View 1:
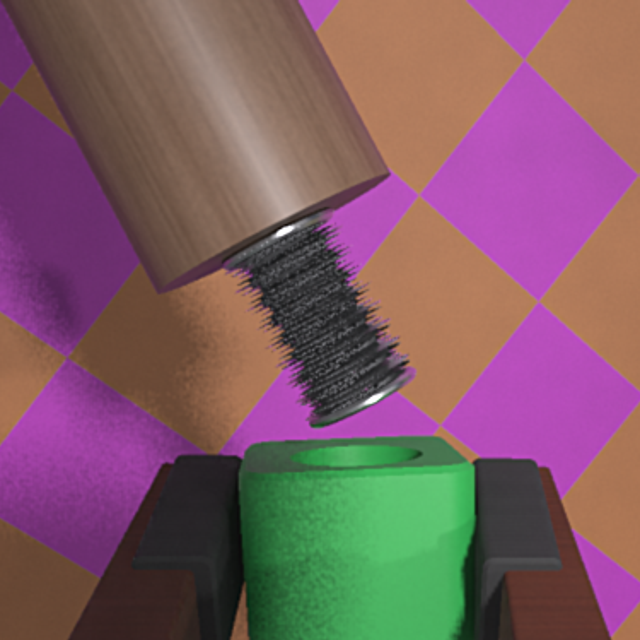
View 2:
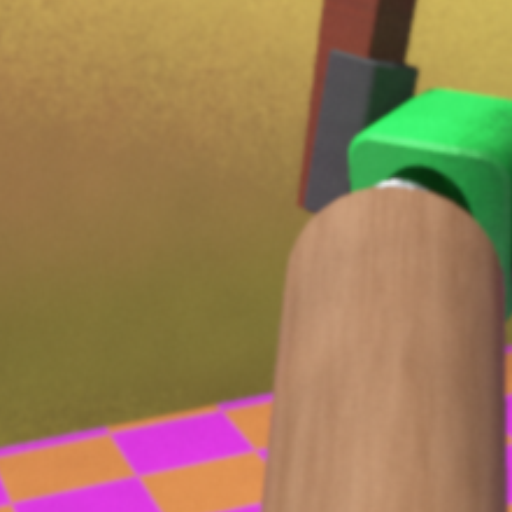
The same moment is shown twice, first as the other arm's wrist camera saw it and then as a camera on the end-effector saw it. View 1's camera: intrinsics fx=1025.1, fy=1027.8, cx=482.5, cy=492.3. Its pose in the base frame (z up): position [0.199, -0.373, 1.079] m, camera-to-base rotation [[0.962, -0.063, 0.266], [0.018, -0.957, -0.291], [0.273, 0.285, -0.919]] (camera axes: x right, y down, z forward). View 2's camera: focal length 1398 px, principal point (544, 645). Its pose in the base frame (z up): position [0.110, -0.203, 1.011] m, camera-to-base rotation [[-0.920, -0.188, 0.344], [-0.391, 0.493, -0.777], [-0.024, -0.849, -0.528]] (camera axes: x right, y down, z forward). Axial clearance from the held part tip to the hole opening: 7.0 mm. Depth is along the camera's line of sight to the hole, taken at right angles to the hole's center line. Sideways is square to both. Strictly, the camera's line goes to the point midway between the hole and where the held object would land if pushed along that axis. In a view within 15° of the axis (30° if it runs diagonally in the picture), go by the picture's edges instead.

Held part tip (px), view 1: (365, 401)
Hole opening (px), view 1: (356, 455)
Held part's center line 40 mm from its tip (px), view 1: (206, 104)
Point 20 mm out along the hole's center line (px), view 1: (351, 298)
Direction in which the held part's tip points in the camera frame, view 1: [0.45, 0.86, 0.24]
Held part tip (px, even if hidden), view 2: (399, 226)
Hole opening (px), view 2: (426, 217)
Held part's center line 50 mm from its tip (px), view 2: (392, 384)
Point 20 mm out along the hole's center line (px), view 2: (368, 265)
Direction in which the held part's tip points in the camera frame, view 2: [-0.06, -0.64, 0.76]
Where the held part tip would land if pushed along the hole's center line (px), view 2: (419, 210)
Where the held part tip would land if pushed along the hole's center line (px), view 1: (366, 456)

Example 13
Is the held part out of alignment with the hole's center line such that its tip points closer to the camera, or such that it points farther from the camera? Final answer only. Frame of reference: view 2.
Farther

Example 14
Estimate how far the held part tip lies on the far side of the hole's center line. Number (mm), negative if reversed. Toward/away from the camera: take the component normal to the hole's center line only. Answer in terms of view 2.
0.2

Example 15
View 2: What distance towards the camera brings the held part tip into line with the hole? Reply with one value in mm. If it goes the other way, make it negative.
0.2

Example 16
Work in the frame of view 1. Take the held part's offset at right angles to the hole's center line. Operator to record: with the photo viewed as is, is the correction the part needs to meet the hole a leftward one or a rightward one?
Leftward

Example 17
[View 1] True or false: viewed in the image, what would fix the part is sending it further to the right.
False
